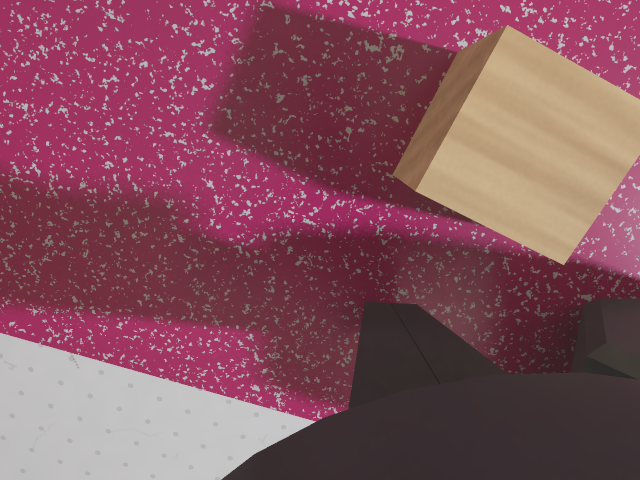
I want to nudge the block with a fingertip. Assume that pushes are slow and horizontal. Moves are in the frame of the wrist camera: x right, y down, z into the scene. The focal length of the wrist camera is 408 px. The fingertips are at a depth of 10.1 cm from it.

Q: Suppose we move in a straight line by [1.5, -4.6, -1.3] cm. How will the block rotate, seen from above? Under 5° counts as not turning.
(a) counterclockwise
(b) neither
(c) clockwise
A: c
